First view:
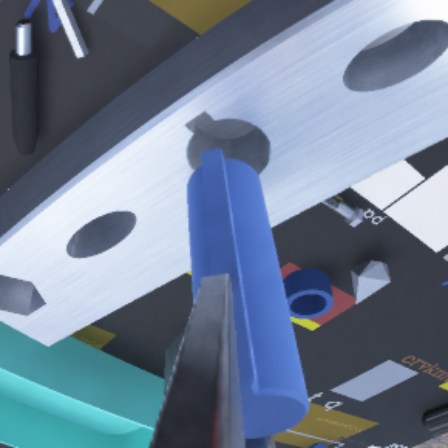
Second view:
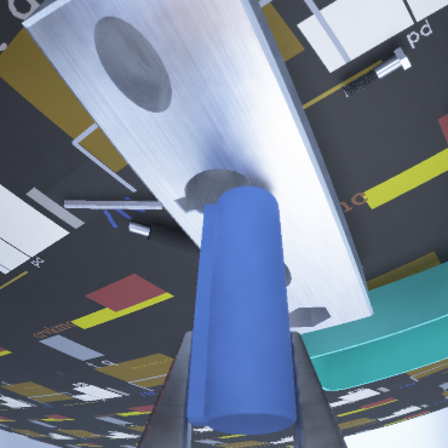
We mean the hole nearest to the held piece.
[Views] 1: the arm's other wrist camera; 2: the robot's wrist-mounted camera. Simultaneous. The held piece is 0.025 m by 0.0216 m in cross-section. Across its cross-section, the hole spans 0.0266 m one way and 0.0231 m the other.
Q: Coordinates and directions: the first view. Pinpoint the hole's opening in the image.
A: [228, 153]

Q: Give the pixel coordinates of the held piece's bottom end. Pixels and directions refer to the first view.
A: [223, 186]

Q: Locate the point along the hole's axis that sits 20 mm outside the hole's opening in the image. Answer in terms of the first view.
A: [230, 202]

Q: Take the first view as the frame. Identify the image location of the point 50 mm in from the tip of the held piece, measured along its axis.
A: [243, 326]

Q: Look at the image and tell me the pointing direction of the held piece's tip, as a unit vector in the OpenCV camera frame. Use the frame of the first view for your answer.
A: [-0.14, -0.73, 0.67]

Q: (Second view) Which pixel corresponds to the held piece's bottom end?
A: [247, 208]

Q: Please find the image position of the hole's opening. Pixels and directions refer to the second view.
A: [219, 194]

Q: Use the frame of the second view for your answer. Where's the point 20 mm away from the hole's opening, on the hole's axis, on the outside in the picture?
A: [219, 242]

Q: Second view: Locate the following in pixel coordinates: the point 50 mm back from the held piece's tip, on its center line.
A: [248, 341]

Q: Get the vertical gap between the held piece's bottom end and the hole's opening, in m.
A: 0.0029 m

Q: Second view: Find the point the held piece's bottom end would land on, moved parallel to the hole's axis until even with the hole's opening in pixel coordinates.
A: [246, 201]

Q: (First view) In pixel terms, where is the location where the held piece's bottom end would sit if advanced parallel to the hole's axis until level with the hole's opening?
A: [223, 180]

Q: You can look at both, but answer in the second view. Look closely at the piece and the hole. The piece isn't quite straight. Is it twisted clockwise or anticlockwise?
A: clockwise

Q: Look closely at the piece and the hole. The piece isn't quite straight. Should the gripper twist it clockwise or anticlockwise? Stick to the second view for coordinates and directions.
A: anticlockwise

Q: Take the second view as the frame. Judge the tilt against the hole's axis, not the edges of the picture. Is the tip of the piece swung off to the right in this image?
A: Yes.

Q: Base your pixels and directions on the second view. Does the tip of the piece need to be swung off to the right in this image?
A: No.

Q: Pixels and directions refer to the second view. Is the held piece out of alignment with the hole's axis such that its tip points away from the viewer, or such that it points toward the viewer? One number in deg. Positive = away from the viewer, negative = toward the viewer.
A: +4.7

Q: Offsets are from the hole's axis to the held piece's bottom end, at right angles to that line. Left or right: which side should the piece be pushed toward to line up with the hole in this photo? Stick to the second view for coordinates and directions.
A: left

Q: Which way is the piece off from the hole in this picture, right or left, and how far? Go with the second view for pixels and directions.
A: Right, 9.3 mm

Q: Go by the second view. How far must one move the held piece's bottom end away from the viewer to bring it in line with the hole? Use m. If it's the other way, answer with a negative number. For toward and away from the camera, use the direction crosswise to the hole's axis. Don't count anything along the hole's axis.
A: -0.0041

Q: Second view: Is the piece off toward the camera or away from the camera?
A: away from the camera
